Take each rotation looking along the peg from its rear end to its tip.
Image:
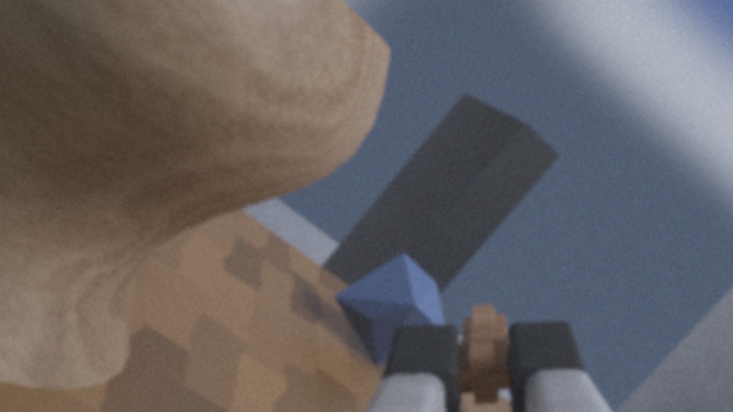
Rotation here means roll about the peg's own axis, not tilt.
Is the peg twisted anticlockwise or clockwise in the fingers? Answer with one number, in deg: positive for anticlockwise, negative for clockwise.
5

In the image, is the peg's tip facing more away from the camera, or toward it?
away
